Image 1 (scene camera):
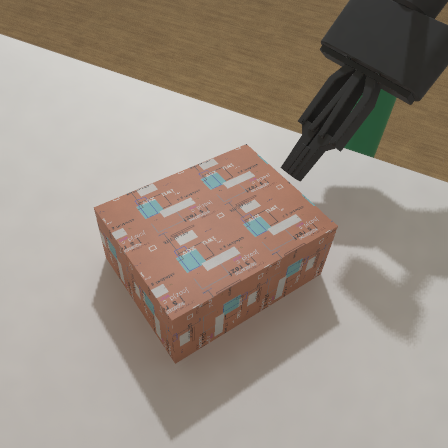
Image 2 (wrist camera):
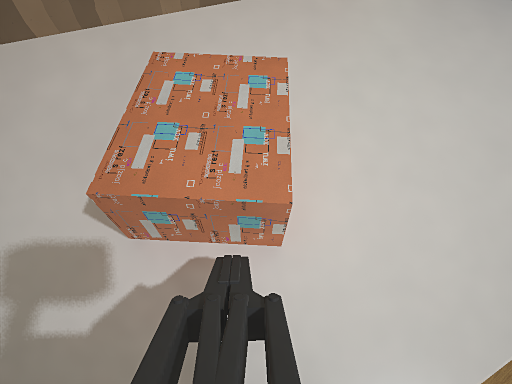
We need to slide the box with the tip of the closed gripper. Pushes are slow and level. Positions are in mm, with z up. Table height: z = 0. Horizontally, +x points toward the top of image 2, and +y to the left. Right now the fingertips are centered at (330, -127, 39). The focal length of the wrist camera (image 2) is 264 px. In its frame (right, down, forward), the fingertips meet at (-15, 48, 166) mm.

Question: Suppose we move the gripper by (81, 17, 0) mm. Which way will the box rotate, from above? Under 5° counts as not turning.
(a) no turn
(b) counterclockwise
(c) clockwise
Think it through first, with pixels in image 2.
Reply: The push goes from (232, 268) to (216, 167).
In image 2, it goes mostly up.
The center of mass is at (213, 142). Projected to the push's height, it's at (212, 138).
The push's line passes through the center of mass.
Pushing up, through the center of mass, slides it with almost no turn.
Answer: a

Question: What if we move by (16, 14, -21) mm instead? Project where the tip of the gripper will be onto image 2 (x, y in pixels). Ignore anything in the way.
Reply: (215, 255)

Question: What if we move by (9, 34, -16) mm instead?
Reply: (185, 262)
